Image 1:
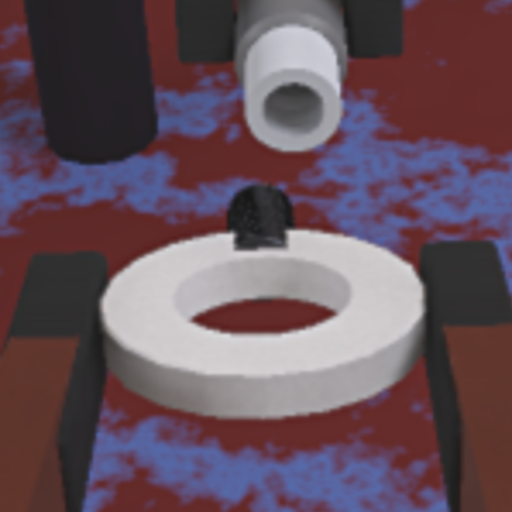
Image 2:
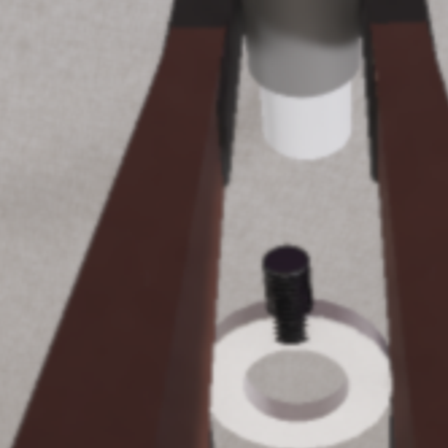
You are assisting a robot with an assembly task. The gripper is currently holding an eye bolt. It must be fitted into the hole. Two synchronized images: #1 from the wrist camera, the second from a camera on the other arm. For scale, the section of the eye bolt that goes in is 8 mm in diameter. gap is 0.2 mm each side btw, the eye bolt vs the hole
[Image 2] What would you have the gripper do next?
Tilt the eye bolt's rear end 11.0 degrees away from the camera, pivoting on its tip. Move the eye bolt 5 mm right and 2 mm away from the camera. Then slide it straight in.
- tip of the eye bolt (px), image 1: (260, 212)
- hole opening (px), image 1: (293, 110)
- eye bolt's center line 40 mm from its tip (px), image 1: (265, 378)
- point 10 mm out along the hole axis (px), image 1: (295, 150)
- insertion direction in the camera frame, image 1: [-0.06, -0.52, 0.85]
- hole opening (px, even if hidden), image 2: (307, 128)
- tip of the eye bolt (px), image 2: (285, 258)
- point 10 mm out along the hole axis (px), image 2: (309, 175)
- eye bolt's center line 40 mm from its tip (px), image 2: (301, 428)
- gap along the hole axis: 27 mm
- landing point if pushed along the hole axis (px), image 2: (276, 138)
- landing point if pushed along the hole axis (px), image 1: (259, 97)
